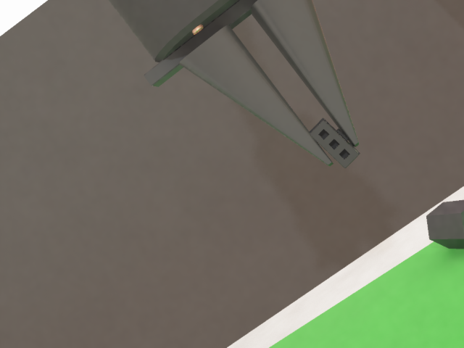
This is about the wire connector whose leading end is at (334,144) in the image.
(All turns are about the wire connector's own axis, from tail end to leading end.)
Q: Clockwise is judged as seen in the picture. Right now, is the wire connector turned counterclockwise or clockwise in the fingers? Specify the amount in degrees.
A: Counterclockwise, 8.9 degrees

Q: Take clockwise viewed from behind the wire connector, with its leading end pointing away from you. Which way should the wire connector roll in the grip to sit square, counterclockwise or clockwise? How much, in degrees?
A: Counterclockwise, 8.9 degrees

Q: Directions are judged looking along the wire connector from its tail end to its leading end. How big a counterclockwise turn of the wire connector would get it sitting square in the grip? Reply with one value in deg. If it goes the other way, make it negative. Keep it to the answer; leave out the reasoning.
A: 8.9

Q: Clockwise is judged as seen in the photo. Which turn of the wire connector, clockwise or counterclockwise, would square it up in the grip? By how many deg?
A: Clockwise, 8.9 degrees
